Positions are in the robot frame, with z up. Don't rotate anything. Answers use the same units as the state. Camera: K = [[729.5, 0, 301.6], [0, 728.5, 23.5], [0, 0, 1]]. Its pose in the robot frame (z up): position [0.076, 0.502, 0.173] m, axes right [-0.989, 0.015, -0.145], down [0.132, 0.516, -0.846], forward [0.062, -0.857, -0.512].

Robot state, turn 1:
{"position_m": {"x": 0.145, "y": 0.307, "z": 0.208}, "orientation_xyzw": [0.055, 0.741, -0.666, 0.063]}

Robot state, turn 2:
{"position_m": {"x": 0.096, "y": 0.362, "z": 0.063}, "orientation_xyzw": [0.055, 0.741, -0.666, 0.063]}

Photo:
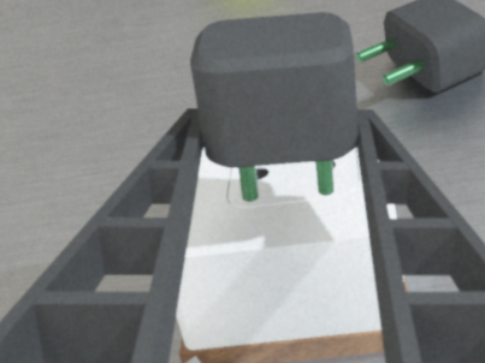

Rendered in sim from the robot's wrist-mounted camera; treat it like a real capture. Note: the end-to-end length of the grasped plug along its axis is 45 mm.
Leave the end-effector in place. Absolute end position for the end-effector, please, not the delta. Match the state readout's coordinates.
{"x": 0.096, "y": 0.362, "z": 0.063}
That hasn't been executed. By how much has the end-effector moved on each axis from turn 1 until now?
{"x": -0.049, "y": 0.055, "z": -0.145}
